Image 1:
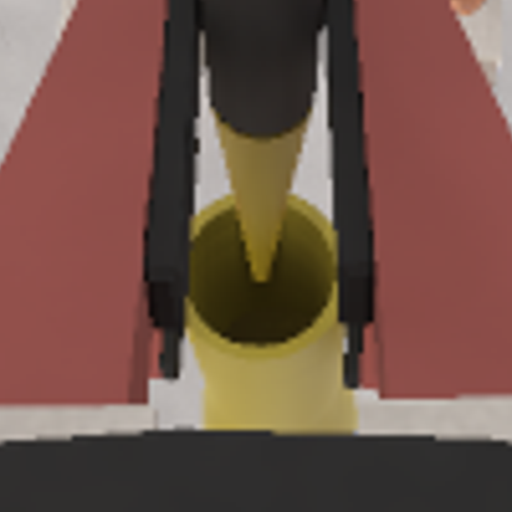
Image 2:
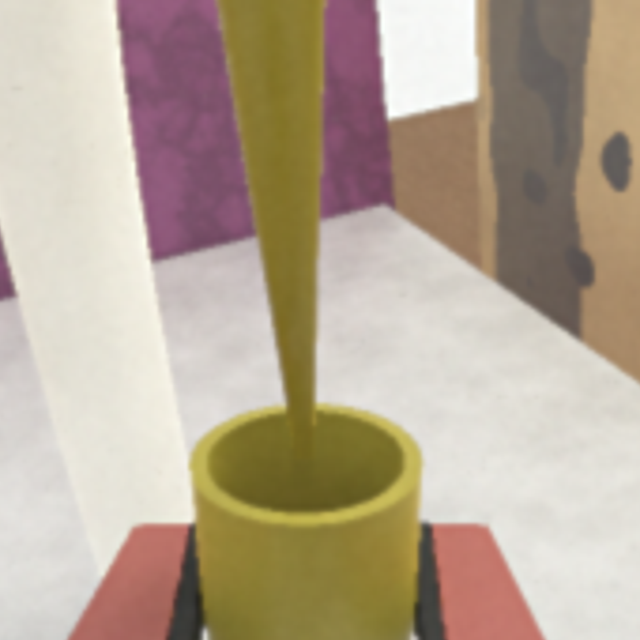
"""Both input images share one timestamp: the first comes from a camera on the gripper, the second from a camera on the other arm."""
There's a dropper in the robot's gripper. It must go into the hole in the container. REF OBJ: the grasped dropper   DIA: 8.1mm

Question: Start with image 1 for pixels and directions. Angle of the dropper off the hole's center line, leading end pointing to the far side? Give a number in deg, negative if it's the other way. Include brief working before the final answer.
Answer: If it were straight, the dropper would be seen about 16° from end-on
It's seen about 18° from end-on
Its back end leans 18 - 16 = 2° to the far side, so its leading end points to the near side
So: -2
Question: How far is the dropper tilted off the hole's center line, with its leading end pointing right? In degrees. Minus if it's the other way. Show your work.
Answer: Leading end at [260, 274]
50 mm back along its center line: [262, 50]
If it were straight, that would be at [232, 76]
The difference has a component of 33.0 px right
At about 14.05 px/mm, that's 33.0 / 14.05 = 2.3 mm
Its back end leans asin(2.3 / 50) = 3° that way, so its leading end points left
So: -3
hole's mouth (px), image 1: [259, 272]
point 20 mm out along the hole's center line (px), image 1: [250, 209]
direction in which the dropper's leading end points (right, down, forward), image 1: [0.00, 0.46, 0.89]
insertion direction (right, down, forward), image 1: [0.04, 0.43, 0.90]
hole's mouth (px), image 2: [306, 458]
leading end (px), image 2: [304, 454]
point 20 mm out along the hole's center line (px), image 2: [299, 196]
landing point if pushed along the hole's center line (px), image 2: [304, 456]
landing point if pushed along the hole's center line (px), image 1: [260, 274]
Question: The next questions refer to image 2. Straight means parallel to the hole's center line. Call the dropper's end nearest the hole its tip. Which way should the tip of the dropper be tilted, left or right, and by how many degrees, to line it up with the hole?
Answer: Left, 2 degrees
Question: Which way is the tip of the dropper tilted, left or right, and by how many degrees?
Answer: Right, 2 degrees
